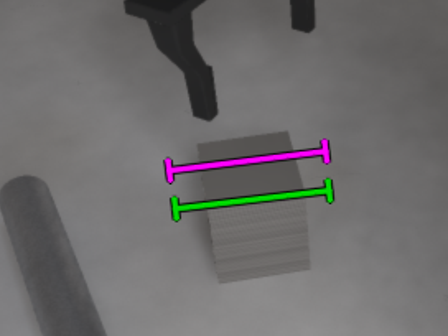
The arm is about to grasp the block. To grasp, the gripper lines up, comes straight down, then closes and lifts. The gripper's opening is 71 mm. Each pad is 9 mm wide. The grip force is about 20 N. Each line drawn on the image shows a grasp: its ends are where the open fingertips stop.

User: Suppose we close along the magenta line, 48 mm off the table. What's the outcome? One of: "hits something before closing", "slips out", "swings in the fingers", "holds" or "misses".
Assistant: misses
